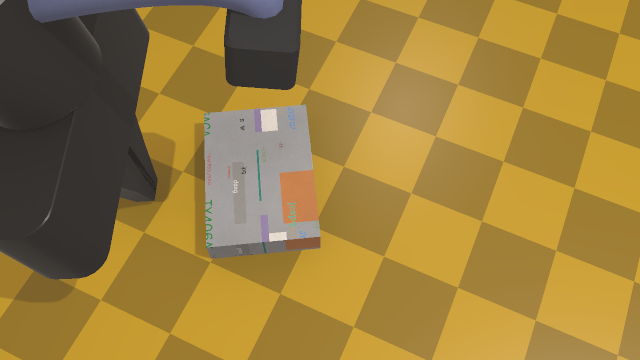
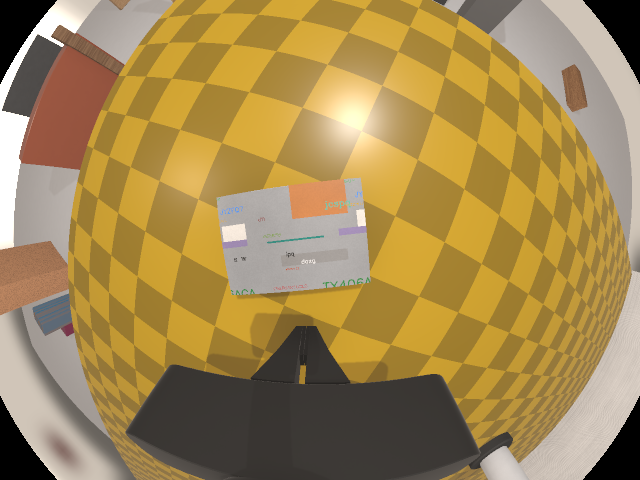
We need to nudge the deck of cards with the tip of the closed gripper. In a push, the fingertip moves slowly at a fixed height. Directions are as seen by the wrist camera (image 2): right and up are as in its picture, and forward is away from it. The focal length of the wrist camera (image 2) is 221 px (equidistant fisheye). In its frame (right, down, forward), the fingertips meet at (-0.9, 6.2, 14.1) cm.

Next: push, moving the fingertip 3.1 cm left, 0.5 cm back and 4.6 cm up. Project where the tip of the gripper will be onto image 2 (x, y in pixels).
(257, 264)

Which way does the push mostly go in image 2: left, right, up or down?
up

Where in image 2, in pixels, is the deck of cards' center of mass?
(293, 238)

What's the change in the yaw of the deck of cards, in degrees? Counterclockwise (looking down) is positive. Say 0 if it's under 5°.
-23

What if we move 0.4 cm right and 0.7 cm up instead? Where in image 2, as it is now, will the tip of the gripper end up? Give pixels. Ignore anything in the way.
(312, 321)

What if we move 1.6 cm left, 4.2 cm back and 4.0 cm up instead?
(266, 286)
